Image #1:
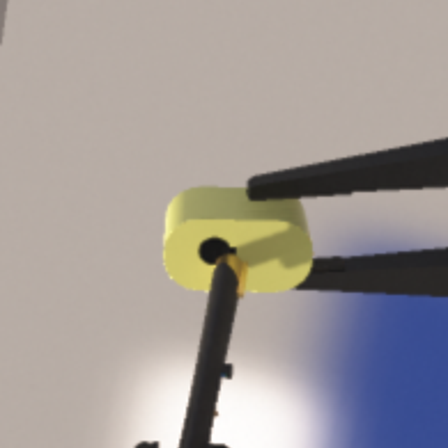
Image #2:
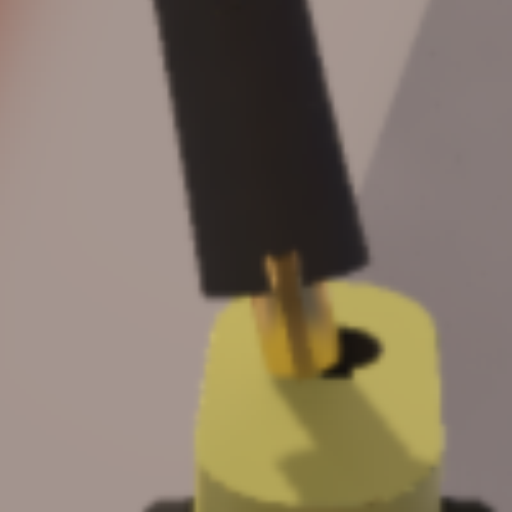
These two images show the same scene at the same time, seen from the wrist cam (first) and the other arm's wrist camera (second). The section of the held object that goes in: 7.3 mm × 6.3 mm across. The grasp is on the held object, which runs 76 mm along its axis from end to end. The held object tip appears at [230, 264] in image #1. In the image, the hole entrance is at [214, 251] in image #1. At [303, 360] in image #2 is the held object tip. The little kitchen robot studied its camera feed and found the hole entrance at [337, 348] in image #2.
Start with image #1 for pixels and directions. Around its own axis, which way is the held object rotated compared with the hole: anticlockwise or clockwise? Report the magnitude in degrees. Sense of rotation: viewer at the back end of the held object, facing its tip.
anticlockwise, 7°
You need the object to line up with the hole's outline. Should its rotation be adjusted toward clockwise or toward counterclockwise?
It should be adjusted toward clockwise.
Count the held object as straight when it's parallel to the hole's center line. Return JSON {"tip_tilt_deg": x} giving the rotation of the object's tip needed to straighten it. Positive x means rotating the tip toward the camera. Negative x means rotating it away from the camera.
{"tip_tilt_deg": -11}
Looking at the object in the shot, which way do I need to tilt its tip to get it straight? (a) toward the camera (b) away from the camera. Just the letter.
b
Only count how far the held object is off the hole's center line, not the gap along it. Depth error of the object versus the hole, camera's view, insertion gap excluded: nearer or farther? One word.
farther
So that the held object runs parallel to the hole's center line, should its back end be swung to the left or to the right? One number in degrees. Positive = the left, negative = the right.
-10
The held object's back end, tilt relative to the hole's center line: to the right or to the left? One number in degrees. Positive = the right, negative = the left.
-10
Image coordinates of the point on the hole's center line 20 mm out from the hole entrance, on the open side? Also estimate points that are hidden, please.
[216, 301]
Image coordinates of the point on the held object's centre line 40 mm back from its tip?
[202, 404]
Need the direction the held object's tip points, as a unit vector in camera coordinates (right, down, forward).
[0.17, -0.63, 0.75]
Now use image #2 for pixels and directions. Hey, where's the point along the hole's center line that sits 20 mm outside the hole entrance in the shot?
[339, 127]
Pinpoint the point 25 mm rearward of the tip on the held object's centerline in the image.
[243, 64]
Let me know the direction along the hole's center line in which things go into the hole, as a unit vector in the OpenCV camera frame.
[0.00, 0.94, 0.34]
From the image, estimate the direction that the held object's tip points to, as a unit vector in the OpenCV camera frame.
[0.19, 0.97, 0.18]
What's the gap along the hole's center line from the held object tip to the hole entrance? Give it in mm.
0.9 mm
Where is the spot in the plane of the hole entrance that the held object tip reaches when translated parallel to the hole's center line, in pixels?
[303, 370]
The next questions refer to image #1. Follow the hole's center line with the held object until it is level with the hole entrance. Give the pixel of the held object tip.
[230, 262]
